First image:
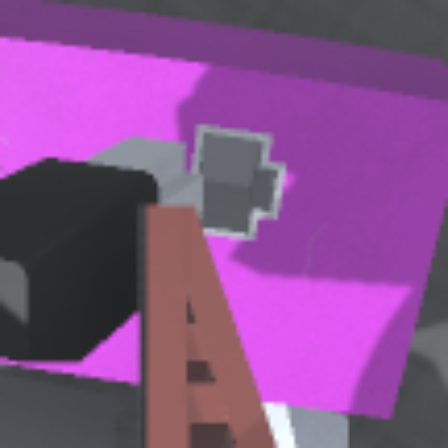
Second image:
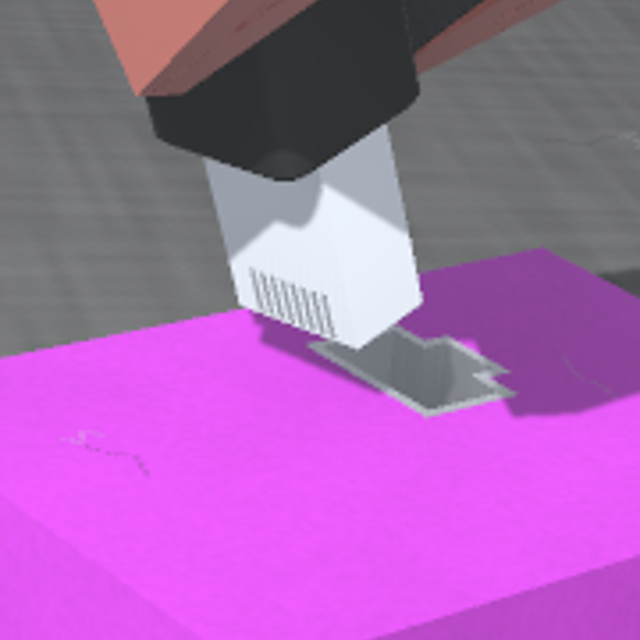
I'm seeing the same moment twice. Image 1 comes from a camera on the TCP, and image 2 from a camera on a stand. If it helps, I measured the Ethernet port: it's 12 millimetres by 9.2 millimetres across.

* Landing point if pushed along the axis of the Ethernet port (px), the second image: (322, 385)
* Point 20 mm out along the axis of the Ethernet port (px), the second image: (443, 109)
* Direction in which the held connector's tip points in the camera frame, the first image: [0.38, -0.32, 0.87]
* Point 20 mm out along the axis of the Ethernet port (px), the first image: (219, 258)

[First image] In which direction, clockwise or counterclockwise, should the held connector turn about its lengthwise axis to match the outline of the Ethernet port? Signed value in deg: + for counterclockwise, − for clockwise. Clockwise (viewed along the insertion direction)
-7

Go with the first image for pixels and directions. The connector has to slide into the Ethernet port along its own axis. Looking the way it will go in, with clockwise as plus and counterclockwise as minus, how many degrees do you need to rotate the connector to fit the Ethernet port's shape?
+7°
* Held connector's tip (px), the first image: (158, 189)
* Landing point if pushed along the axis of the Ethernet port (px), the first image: (163, 169)
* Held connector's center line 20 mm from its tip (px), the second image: (274, 53)

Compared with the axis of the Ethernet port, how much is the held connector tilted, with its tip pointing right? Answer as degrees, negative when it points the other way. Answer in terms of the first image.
19

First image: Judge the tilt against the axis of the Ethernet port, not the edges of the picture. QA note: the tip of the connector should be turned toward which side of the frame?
Left
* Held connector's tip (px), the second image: (331, 306)

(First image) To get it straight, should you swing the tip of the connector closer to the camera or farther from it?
closer

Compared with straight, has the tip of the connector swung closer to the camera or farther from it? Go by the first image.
farther
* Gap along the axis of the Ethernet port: 6 mm
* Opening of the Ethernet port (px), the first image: (226, 183)
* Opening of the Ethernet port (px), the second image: (411, 369)
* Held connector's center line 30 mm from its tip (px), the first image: (22, 278)

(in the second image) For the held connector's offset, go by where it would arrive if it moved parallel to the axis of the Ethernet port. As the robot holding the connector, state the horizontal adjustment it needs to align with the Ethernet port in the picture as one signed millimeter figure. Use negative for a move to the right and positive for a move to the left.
-6 mm

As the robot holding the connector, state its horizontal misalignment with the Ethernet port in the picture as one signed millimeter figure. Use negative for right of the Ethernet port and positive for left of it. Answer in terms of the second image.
+6 mm
